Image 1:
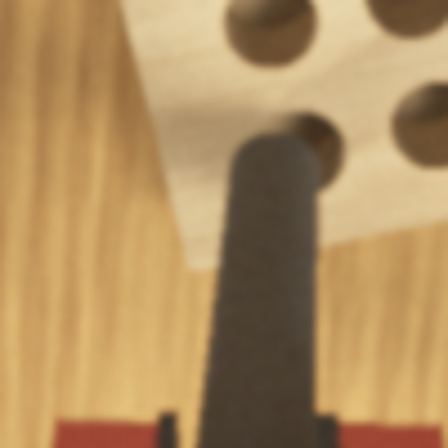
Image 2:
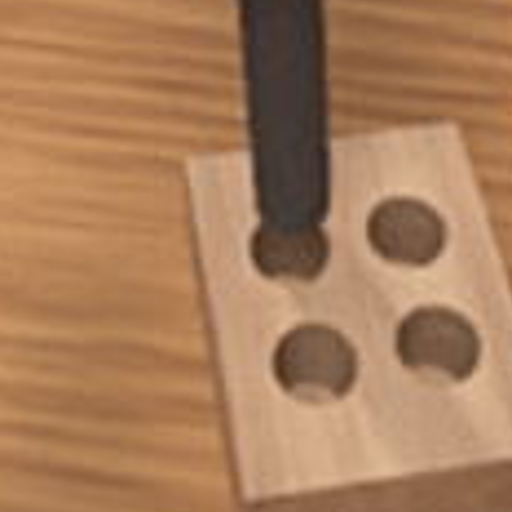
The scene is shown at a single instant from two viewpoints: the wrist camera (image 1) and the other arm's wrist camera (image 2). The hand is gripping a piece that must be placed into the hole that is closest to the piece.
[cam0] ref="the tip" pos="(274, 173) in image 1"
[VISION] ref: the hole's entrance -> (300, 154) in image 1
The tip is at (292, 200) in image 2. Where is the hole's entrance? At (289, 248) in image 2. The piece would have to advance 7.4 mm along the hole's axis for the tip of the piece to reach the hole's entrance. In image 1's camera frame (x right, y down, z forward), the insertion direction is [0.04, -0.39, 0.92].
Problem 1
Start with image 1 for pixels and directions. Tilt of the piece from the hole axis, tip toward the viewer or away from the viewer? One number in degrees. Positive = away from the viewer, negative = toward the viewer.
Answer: -4
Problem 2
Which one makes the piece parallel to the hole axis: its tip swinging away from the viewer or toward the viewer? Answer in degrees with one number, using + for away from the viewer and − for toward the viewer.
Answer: 4
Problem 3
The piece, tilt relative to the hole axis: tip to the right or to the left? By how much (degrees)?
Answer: right, 3°
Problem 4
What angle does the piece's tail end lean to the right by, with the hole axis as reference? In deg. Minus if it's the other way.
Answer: -3
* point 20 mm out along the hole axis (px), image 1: (304, 214)
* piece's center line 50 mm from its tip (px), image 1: (259, 387)
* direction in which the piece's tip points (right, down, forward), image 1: [0.08, -0.45, 0.89]
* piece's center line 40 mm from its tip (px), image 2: (281, 19)
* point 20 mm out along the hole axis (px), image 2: (293, 171)
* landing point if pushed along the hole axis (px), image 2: (291, 228)
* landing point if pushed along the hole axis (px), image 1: (273, 152)
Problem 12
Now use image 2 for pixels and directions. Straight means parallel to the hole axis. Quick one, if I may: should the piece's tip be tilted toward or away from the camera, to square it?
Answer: Away
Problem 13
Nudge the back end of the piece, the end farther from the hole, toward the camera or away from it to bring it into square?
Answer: Toward the camera
